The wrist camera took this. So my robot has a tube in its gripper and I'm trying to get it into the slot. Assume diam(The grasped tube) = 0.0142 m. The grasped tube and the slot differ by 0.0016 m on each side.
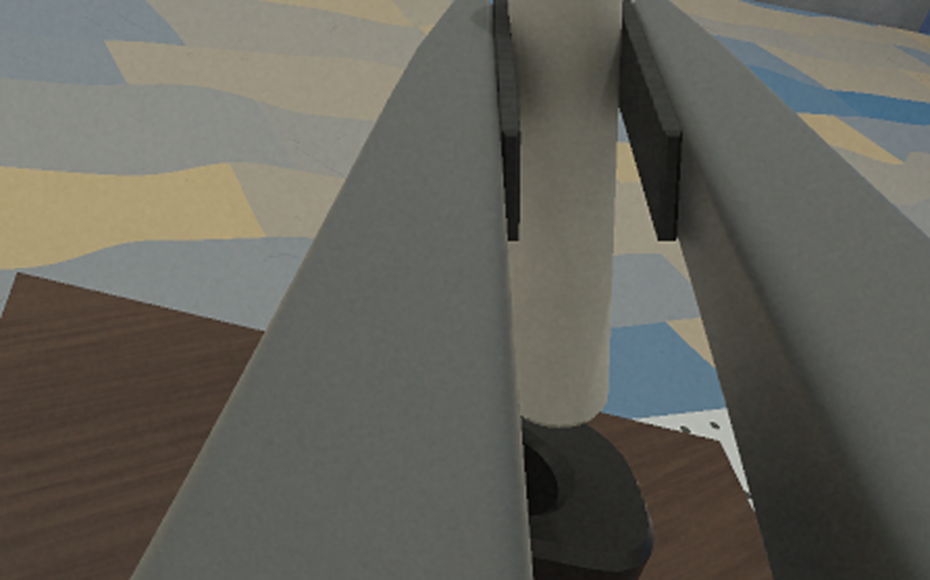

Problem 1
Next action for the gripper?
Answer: Tilt the tube's top 20° to the right and 8° away from the viewer, pivoting on its lower end. Move the tube 2.9 mm to the left and 3.3 mm toward the viewer. Then guide it straight in.
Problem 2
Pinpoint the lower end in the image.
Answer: (556, 398)
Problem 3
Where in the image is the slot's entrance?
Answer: (504, 461)
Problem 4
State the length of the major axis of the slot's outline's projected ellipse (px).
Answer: 127 px
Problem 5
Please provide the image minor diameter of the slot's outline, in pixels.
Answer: 73 px
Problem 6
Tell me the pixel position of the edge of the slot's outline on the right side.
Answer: (560, 492)
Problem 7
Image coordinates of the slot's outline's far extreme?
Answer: (519, 429)
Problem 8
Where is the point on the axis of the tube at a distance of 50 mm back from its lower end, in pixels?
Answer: (564, 59)
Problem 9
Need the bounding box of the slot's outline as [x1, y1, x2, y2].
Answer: [445, 418, 561, 507]
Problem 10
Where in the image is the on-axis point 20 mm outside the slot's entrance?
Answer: (558, 342)
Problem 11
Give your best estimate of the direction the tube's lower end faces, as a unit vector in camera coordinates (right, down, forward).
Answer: [0.00, 0.96, 0.29]
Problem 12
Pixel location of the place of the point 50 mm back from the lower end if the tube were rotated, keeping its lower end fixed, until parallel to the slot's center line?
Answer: (702, 81)
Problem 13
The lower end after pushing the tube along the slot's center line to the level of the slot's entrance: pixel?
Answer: (528, 458)
